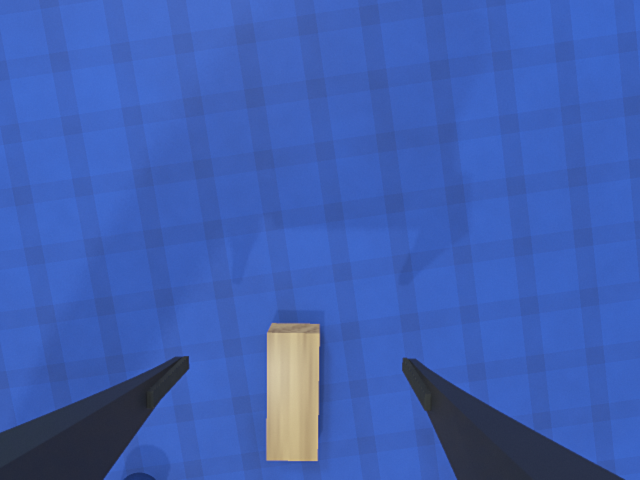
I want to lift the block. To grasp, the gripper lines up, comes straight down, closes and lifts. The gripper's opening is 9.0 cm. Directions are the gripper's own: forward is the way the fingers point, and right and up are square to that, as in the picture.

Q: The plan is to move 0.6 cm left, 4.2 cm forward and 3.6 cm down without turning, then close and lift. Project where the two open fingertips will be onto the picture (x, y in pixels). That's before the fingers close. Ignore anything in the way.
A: (212, 388) and (368, 390)

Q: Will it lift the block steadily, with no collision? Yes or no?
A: Yes
